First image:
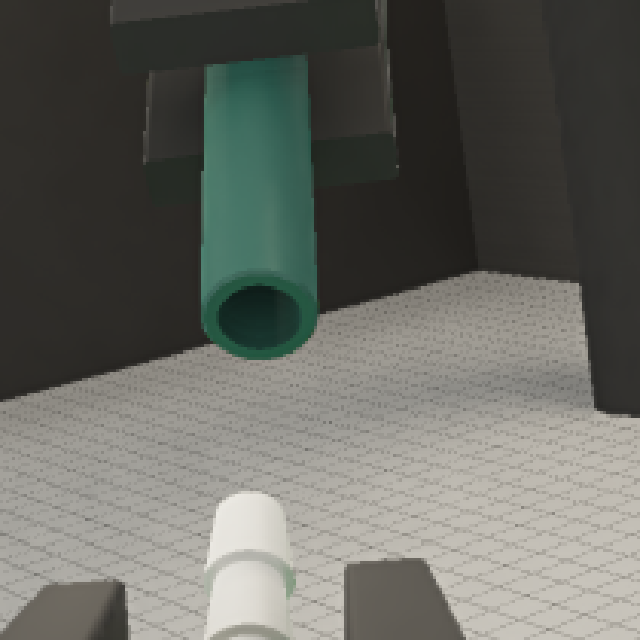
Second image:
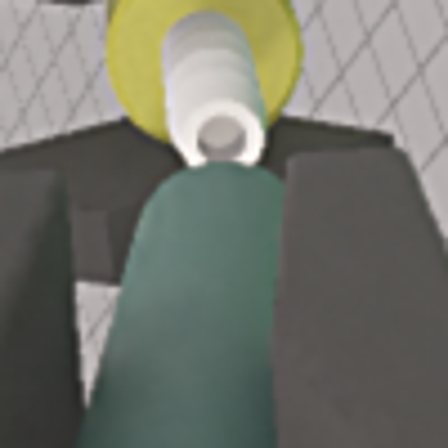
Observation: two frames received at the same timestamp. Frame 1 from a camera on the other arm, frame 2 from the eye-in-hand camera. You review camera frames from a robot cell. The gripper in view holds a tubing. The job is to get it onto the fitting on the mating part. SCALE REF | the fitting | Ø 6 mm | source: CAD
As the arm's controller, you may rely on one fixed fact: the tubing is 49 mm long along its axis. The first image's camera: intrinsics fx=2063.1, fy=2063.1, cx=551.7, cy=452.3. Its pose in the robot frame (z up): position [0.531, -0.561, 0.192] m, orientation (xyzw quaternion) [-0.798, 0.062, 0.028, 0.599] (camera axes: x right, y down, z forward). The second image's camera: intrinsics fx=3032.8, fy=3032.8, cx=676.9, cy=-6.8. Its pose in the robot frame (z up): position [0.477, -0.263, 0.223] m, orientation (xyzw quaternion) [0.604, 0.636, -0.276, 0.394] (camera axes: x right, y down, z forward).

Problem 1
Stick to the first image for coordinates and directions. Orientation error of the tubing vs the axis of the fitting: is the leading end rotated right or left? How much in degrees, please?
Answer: 1° right
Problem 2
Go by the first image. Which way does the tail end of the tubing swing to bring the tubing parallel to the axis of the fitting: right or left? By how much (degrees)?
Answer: 1° right
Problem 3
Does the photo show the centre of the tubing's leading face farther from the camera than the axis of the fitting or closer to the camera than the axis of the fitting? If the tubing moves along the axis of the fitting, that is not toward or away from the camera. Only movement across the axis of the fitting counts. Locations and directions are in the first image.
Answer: closer
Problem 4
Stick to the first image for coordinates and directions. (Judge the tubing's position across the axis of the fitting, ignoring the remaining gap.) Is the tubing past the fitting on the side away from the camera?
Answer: No
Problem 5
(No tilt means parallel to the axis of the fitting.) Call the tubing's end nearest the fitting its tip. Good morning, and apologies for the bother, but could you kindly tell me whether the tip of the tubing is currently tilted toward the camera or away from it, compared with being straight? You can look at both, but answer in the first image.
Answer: Away
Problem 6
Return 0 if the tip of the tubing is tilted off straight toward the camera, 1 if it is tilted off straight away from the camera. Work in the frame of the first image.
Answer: 1
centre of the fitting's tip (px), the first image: x=250, y=517
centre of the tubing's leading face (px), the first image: x=259, y=318
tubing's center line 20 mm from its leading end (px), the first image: x=257, y=167
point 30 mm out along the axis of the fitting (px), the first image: x=253, y=275
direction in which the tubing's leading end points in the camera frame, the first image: [0.11, 0.68, -0.72]
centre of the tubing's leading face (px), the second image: x=224, y=244
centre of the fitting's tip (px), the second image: x=221, y=139
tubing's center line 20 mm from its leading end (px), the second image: x=206, y=353
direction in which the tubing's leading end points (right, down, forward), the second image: [-0.11, -0.16, 0.98]
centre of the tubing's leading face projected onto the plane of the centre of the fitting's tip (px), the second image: x=209, y=152
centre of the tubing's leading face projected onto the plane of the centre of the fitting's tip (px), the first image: x=258, y=507
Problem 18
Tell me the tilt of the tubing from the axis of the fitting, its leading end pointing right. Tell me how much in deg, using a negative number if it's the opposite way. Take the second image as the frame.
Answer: 5
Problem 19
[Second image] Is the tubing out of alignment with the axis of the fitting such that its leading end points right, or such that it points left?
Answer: right
